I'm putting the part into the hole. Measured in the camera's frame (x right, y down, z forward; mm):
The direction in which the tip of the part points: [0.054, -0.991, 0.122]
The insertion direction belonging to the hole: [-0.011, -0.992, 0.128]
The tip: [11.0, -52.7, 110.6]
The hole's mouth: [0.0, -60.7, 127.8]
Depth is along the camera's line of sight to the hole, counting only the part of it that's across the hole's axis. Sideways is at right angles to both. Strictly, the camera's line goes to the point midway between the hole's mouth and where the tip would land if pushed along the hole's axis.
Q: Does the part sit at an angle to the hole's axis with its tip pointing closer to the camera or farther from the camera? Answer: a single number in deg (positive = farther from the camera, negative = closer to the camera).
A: 0
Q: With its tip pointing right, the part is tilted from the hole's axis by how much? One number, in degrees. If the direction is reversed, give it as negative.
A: 4
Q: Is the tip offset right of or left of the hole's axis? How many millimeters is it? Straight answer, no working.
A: right, 11.8 mm
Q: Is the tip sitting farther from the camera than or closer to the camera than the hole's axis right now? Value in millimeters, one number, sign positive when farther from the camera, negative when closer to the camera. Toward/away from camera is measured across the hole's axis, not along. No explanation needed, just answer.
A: -15.4
